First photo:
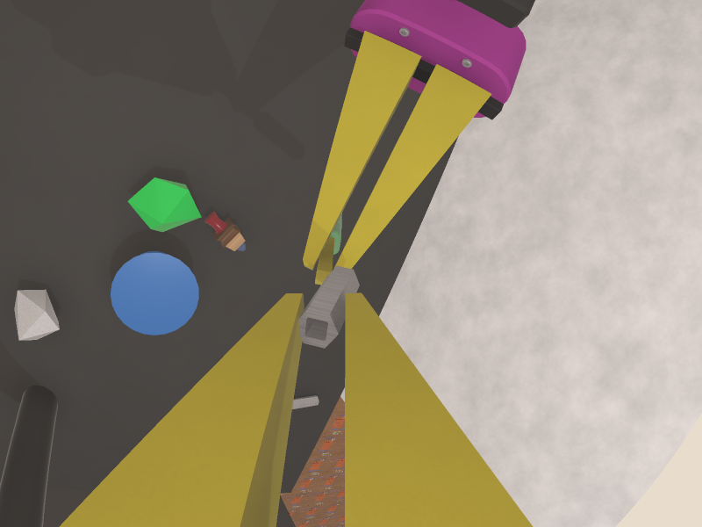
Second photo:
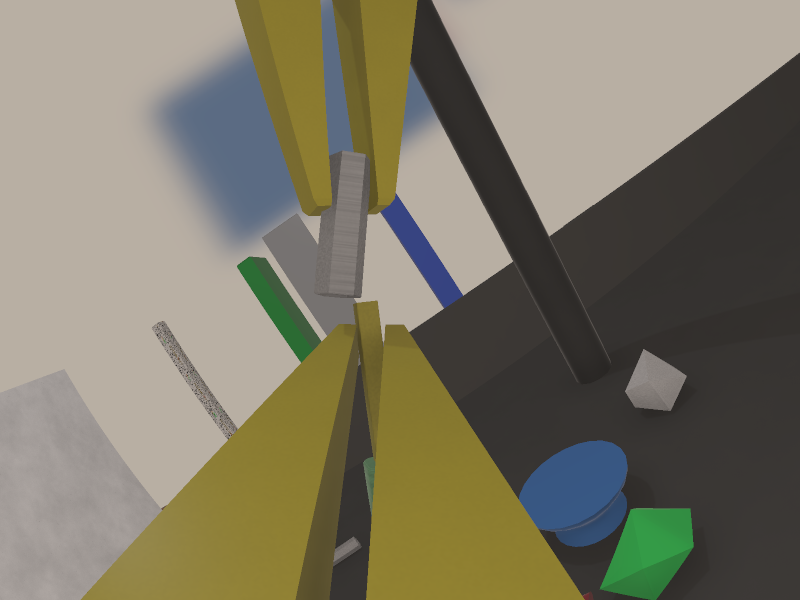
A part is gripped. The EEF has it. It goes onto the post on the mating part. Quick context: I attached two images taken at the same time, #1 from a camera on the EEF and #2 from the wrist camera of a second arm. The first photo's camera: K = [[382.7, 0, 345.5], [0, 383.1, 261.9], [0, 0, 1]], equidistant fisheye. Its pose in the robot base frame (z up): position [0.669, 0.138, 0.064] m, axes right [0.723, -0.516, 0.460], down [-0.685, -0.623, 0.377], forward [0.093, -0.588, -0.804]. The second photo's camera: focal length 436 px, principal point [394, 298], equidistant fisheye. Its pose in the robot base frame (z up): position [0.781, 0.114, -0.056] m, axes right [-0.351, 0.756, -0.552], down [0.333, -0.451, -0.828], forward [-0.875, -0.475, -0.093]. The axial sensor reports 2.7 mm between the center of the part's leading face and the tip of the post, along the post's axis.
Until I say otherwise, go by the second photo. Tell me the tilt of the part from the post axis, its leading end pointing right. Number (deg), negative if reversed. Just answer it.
-11.1
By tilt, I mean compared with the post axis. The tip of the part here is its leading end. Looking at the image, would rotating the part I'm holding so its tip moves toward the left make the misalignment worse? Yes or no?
Yes
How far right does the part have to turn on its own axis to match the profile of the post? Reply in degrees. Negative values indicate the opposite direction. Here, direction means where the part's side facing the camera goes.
-1.4
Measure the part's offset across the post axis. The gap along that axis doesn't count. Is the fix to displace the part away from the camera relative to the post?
Yes
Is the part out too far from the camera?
No
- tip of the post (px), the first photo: [323, 278]
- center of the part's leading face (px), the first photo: [342, 281]
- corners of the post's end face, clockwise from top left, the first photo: [316, 269], [332, 272], [329, 286], [314, 283]
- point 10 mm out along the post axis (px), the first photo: [322, 288]
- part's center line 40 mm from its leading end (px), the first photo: [317, 326]
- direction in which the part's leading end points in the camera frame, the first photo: [0.19, -0.30, 0.93]
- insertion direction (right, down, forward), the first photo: [0.00, -0.35, 0.94]
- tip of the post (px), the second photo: [365, 302]
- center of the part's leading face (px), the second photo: [337, 295]
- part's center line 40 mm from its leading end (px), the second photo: [349, 165]
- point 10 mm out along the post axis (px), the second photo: [360, 268]
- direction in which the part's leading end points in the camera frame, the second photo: [-0.06, 0.99, -0.09]
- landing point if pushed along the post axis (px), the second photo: [338, 305]
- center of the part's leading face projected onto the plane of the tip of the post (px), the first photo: [342, 278]
